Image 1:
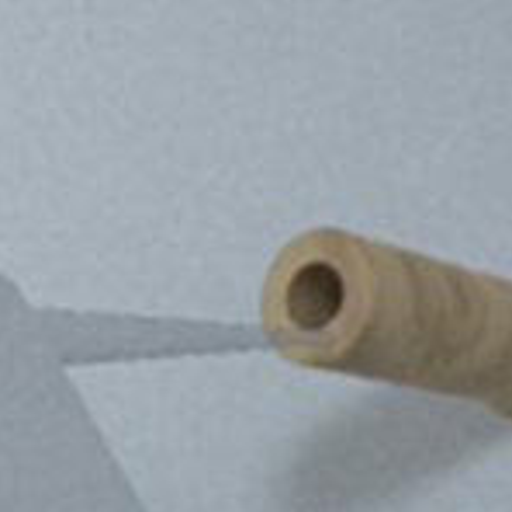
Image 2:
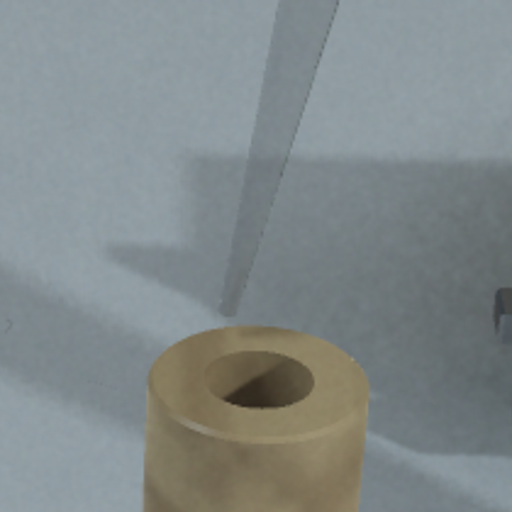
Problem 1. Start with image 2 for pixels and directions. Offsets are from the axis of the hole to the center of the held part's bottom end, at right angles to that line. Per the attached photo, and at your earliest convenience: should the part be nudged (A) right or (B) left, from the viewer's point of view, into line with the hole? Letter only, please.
A
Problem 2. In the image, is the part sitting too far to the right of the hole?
No
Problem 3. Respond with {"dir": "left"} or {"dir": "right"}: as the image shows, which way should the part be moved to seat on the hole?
{"dir": "right"}
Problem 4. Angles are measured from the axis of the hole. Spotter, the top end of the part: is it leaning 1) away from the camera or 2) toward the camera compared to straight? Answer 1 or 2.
1
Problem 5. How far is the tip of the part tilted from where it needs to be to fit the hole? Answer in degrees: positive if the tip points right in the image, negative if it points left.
-10°
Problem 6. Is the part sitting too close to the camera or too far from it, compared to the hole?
Too far
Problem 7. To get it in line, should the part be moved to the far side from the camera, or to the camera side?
To the camera side, 7 mm.
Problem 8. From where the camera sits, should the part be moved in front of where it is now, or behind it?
in front
